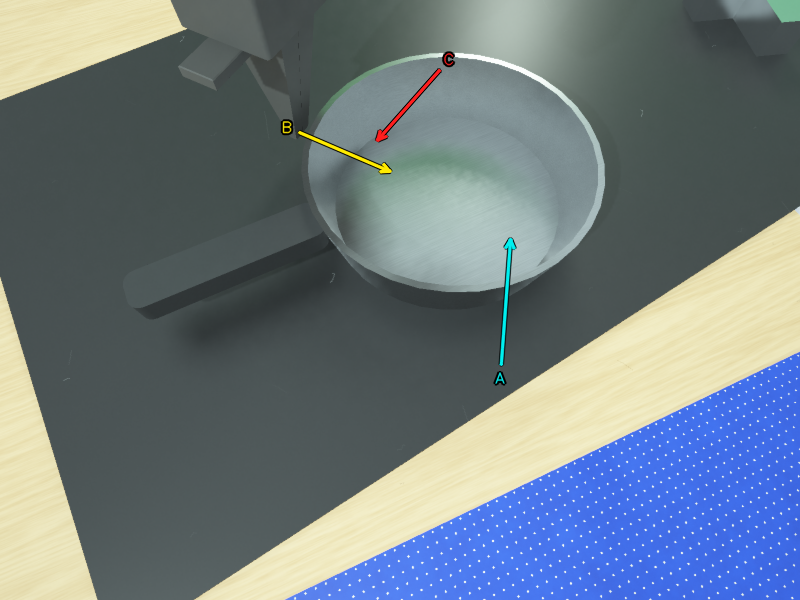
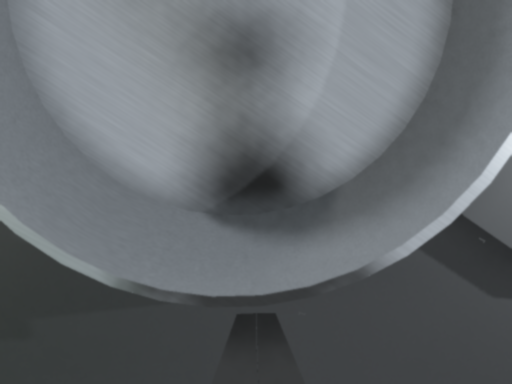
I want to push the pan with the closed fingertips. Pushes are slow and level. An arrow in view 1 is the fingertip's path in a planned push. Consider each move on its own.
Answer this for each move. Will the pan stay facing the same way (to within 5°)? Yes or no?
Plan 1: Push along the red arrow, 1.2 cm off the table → No
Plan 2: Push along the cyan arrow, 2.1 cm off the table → No
